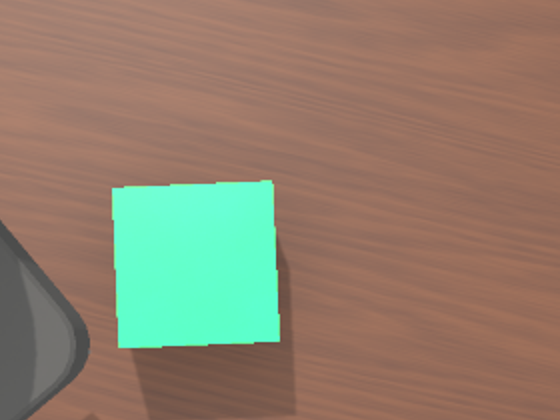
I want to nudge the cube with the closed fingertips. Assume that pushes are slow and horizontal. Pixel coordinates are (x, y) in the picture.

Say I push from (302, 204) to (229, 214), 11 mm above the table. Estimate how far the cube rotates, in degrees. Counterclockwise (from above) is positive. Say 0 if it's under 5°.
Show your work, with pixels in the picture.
In the picture, it goes mostly left.
The center of mass is at (196, 268).
The push's line passes above the center of mass.
Pushing left, above the center of mass, turns it counterclockwise.
Answer: 25
